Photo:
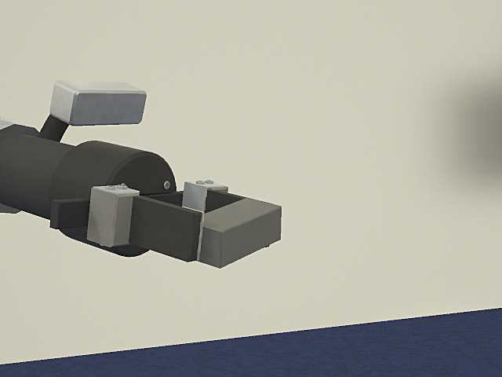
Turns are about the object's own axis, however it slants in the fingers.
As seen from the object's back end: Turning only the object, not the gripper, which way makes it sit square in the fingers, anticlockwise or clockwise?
Anticlockwise
